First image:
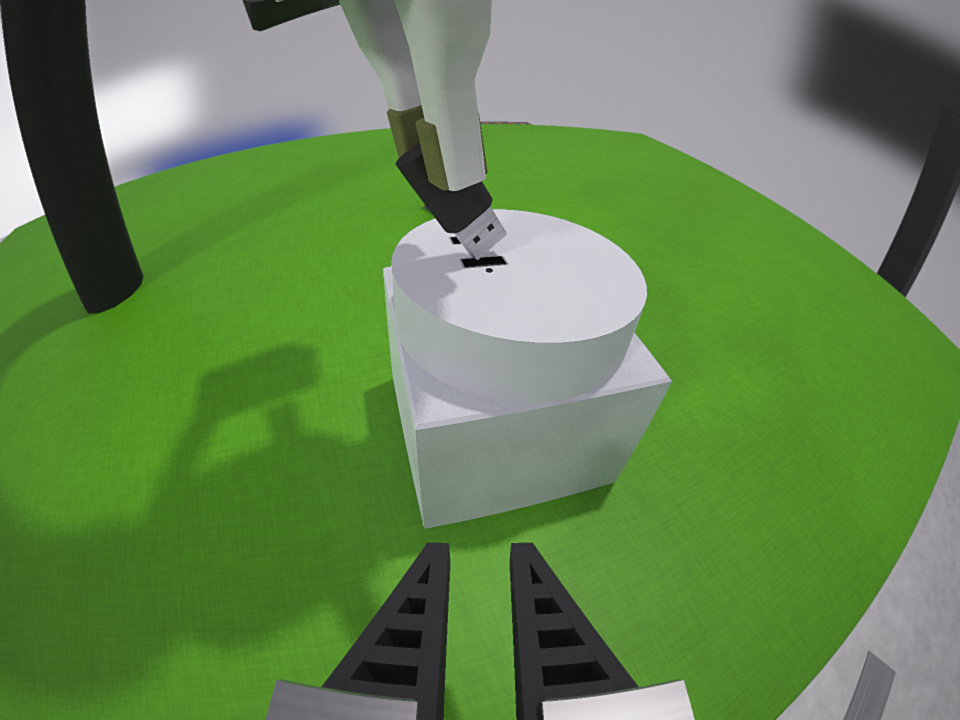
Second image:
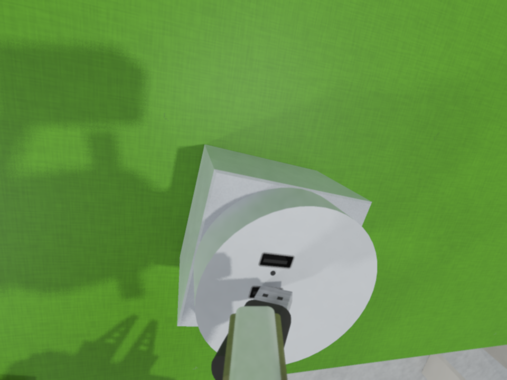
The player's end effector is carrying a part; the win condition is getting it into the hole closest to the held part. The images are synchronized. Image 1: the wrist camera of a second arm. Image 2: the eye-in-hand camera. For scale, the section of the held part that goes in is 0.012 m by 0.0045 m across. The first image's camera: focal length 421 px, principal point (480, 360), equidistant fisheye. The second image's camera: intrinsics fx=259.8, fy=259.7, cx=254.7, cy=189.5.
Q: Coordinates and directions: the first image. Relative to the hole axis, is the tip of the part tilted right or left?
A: right
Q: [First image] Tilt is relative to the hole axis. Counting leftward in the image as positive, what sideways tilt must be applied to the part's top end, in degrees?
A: -31°
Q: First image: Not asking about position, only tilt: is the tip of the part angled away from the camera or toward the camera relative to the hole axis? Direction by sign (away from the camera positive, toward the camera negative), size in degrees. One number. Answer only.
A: +13
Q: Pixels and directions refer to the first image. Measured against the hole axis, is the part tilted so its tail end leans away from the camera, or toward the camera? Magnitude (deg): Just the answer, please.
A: toward, 13 degrees
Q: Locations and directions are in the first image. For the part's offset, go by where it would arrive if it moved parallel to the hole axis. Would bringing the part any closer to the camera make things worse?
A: No
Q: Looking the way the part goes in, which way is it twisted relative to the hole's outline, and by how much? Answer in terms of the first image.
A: Counterclockwise, 16°
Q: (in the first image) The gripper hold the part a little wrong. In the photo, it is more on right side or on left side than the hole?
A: Right side
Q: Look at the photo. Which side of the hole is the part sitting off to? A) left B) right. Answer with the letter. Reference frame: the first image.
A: B
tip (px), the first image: (488, 245)
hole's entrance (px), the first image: (483, 261)
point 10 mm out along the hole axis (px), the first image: (486, 230)
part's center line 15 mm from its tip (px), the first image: (463, 207)
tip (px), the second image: (276, 293)
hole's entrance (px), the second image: (266, 293)
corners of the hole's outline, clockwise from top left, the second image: (252, 286), (282, 288), (278, 299), (249, 297)
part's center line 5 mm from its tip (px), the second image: (272, 301)
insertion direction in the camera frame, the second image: [-0.24, -0.33, 0.91]
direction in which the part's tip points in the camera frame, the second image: [0.32, -0.19, 0.93]
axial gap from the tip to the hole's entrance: 3.7 mm
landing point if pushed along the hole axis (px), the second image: (273, 286)
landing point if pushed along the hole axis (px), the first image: (487, 256)
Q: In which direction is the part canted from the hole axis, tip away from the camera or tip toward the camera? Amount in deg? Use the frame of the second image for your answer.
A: away, 20 degrees
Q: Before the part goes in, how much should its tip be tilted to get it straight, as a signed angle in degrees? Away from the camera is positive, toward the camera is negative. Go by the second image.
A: -20°
